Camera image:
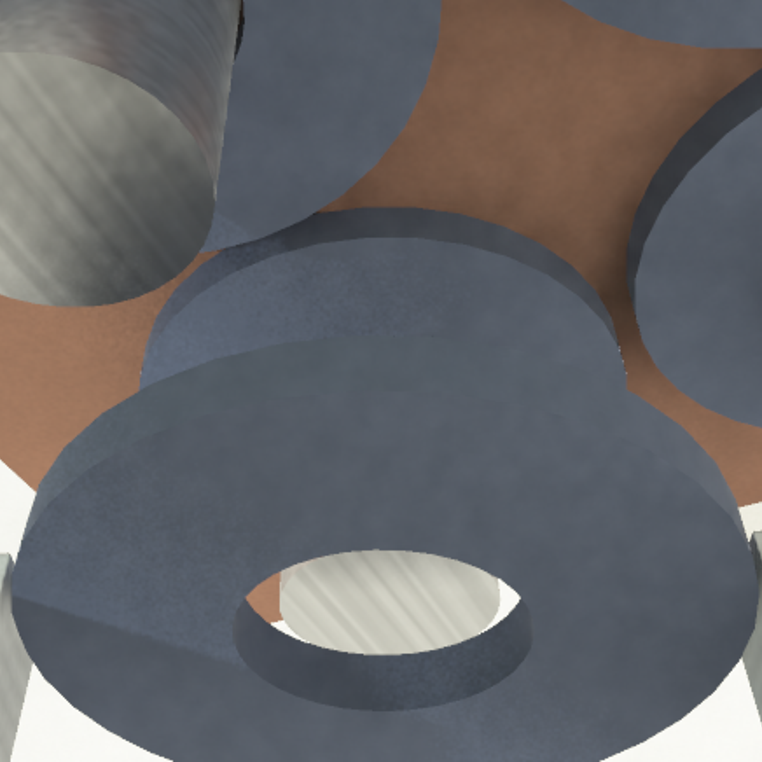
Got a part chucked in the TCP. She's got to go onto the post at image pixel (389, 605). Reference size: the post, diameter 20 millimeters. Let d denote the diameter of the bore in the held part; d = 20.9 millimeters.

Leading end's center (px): [382, 579]
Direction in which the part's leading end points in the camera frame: [0.01, -0.65, 0.76]
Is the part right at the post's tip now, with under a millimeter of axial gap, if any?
No
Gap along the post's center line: 9.1 mm
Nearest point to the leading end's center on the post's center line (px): [393, 704]
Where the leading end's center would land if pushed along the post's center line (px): [379, 475]
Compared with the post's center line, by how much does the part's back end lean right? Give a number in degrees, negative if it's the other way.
-1
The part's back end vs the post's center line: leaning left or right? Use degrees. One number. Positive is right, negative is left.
-1
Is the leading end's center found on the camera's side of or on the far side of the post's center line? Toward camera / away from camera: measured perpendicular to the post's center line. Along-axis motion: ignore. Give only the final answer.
Camera's side
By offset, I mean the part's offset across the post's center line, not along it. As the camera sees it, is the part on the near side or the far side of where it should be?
the near side
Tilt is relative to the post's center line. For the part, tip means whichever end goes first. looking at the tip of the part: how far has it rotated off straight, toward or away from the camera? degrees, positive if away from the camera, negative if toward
+2°
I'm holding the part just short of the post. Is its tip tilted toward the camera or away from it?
Away from the camera.
